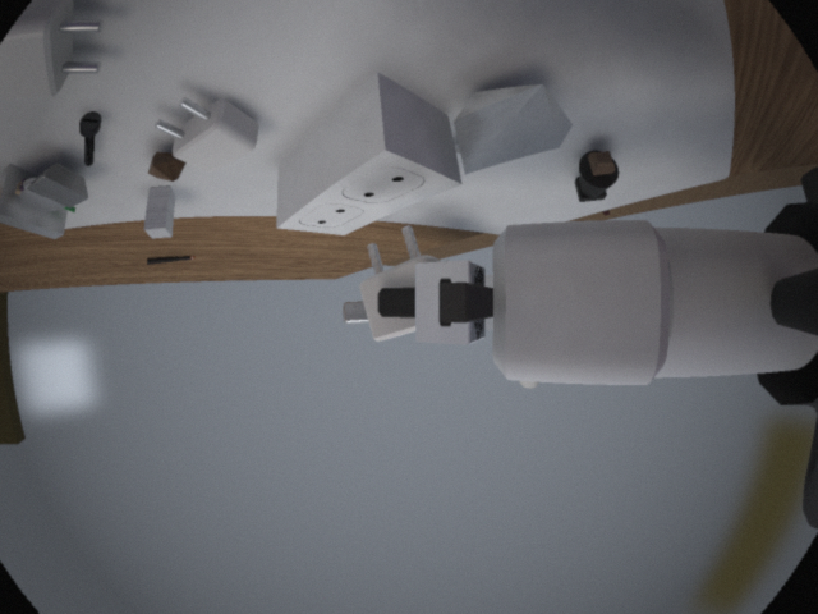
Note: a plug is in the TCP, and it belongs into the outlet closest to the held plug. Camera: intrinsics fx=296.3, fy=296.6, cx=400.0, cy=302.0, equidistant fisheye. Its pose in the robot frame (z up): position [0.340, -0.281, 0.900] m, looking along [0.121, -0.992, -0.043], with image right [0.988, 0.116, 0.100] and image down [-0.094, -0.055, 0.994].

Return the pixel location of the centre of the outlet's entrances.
(382,187)

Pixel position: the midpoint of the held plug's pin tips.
(388,236)

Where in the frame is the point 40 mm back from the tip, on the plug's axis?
(413,324)

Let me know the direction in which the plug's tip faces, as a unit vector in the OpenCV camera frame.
[-0.27, -0.96, 0.12]

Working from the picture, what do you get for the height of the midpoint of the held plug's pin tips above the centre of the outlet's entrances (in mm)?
22 mm

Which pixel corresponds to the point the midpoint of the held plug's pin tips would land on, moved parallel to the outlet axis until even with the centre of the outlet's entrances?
(384,191)

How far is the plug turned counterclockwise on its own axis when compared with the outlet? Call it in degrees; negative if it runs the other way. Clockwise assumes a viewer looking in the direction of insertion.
-14

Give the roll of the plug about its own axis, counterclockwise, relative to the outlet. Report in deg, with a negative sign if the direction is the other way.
-14

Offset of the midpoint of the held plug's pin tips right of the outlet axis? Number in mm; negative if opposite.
0

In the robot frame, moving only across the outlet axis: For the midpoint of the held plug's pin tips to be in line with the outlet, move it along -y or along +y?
+y

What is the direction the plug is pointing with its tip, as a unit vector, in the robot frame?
[-0.16, -0.10, -0.98]

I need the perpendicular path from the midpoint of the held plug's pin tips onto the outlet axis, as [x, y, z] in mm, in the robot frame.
[-1.0, 4.5, 0.0]

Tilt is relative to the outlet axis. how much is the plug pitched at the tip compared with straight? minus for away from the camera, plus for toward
-5°

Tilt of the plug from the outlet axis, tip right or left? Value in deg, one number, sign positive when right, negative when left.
-10

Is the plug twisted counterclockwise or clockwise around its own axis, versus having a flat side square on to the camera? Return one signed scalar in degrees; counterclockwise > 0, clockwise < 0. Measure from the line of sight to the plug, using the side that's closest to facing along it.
+28

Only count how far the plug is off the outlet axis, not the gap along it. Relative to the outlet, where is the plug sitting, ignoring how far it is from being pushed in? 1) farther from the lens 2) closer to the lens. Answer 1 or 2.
1

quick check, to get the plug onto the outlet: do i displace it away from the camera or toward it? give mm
toward the camera, 5 mm
